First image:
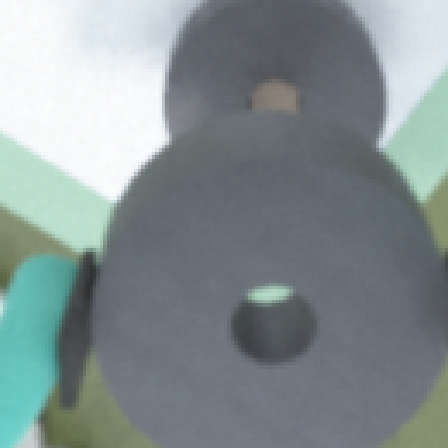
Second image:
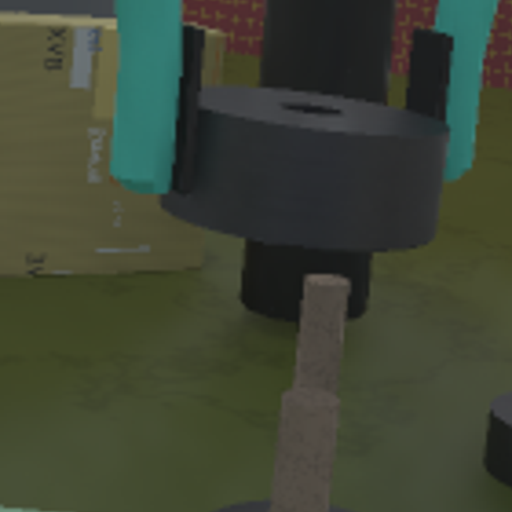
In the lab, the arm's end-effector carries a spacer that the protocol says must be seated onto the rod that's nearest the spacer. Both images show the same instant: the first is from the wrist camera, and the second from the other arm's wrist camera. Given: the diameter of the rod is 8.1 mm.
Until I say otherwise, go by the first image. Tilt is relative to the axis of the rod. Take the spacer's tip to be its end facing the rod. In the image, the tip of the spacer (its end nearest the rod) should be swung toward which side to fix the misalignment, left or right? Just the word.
right

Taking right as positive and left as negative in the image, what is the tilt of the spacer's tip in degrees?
-2°

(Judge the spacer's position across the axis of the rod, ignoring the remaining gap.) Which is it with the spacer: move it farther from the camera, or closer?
Move it farther from the camera, 5 mm.

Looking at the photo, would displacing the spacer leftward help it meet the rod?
No

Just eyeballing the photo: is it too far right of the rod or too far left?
It's too far left.
